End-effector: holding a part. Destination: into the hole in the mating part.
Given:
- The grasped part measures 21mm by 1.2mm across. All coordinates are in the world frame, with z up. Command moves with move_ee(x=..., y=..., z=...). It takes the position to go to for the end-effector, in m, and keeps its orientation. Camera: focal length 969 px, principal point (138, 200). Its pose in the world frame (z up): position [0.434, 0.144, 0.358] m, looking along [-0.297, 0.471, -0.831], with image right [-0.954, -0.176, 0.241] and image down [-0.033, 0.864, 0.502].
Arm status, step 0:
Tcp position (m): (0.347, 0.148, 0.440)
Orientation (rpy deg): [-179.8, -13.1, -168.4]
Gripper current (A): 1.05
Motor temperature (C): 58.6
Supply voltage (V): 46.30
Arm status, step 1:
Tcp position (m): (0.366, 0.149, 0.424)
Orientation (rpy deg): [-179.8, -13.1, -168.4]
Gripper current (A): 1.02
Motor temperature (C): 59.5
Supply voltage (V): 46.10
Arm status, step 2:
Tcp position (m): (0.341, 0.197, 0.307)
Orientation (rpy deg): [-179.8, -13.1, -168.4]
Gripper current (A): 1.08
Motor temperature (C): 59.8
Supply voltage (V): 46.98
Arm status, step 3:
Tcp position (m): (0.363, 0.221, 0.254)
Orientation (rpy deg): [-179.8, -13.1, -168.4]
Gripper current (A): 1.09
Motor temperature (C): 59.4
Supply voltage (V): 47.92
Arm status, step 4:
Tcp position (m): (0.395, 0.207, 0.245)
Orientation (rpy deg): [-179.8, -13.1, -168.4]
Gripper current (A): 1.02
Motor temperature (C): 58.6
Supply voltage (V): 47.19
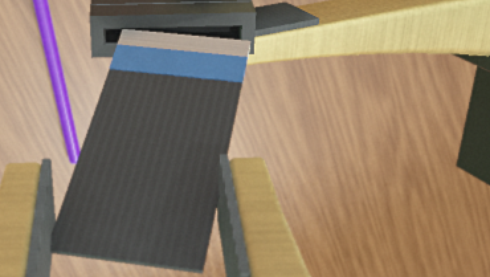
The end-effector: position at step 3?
(0.363, 0.221, 0.254)
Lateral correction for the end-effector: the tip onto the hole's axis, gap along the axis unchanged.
move_ee(x=0.397, y=0.208, z=0.245)
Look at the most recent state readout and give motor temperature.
58.6 C
